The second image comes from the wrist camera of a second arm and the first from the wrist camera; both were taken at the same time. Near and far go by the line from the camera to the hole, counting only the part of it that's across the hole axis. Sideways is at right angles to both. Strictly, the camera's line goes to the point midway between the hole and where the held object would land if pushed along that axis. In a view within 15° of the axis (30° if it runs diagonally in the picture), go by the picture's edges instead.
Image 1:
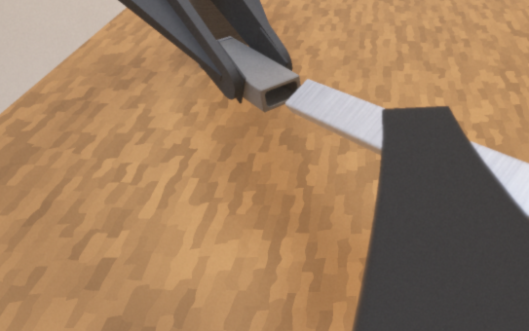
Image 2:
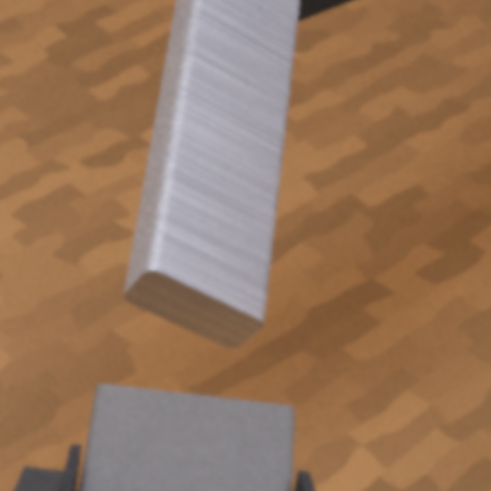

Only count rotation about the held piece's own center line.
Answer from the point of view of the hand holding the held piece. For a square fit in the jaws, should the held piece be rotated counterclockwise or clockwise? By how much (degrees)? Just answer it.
27° clockwise
